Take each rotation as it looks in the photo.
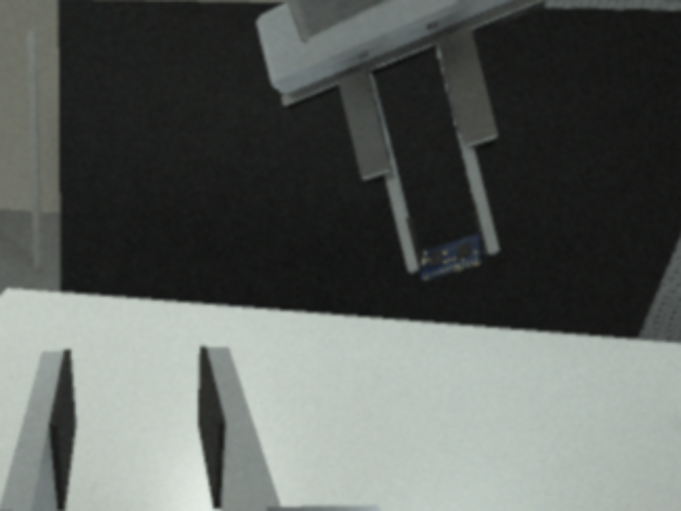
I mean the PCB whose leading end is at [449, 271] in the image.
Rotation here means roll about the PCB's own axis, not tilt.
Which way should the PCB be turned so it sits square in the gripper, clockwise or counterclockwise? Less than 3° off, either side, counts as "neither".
clockwise
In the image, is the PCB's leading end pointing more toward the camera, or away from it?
toward
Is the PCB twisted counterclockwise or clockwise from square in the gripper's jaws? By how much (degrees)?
counterclockwise, 7°
